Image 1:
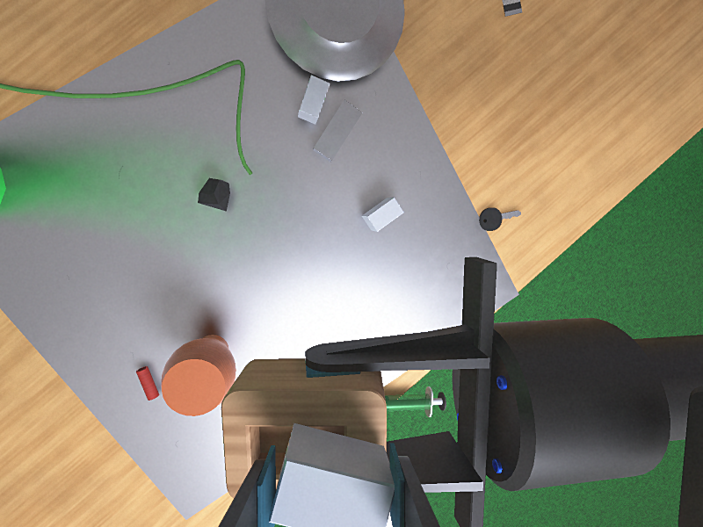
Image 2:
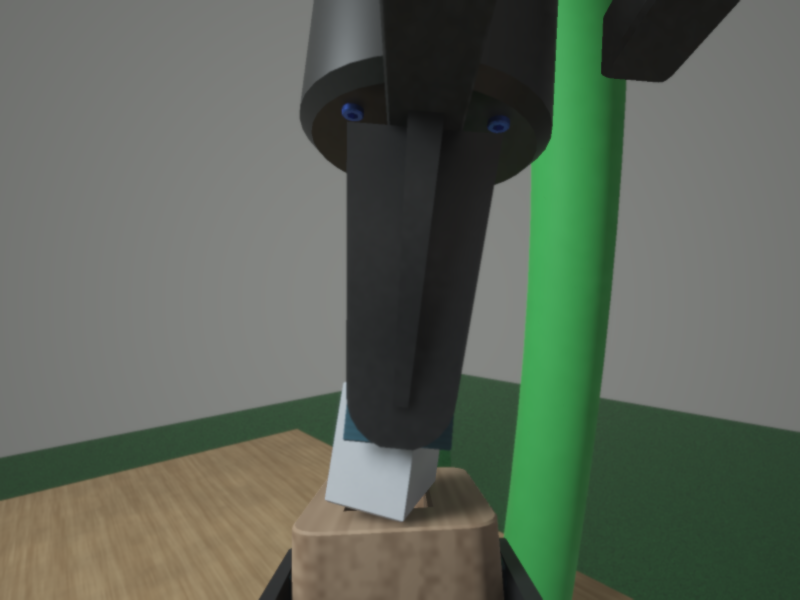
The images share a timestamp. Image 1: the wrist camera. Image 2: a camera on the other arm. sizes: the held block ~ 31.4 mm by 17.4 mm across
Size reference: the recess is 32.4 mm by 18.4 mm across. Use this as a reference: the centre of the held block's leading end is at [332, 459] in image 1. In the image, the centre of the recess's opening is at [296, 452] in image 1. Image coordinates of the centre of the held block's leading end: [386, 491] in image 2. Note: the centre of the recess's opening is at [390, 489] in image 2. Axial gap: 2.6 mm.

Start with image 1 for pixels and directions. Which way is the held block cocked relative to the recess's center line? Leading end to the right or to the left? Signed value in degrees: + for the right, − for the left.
-2

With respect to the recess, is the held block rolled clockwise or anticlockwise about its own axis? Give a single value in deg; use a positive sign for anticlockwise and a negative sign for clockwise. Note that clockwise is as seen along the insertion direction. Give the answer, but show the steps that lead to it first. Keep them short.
Across its leading end, its midline runs from [288, 448] to [375, 470]
Matched to the recess, that would run from [287, 461] to [377, 457]
So it's rolled about 16° clockwise
=> -16

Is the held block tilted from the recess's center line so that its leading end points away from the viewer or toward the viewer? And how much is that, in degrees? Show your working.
If it were straight, the held block would be seen about 36° from end-on
It's seen about 25° from end-on
Its tail end leans 36 - 25 = 11° toward the viewer, so its leading end points away from the viewer
=> away, 11°

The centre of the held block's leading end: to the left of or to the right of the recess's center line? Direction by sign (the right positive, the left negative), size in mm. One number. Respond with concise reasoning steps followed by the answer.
Leading end at [332, 459], recess at [296, 452]
Gap along the axis ≈ 2.6 mm
Pushed straight in, it lands at [332, 454]
Its miss has a component of 35.7 px to the right
Scale that way ≈ 2.91 px/mm
Offset = 35.7 / 2.91 = 12.3 mm
=> 12.3

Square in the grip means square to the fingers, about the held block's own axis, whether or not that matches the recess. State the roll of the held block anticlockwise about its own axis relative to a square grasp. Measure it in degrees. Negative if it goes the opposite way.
-16
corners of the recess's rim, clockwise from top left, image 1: [248, 428], [343, 428], [344, 477], [251, 476]
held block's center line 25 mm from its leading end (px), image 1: [333, 503]
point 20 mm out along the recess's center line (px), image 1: [286, 497]
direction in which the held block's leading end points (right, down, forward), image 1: [-0.06, 0.04, 1.00]
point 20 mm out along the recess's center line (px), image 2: [387, 412]
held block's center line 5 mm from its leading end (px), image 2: [389, 470]
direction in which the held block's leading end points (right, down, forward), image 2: [-0.15, 0.98, -0.10]
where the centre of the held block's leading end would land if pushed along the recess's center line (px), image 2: [386, 503]
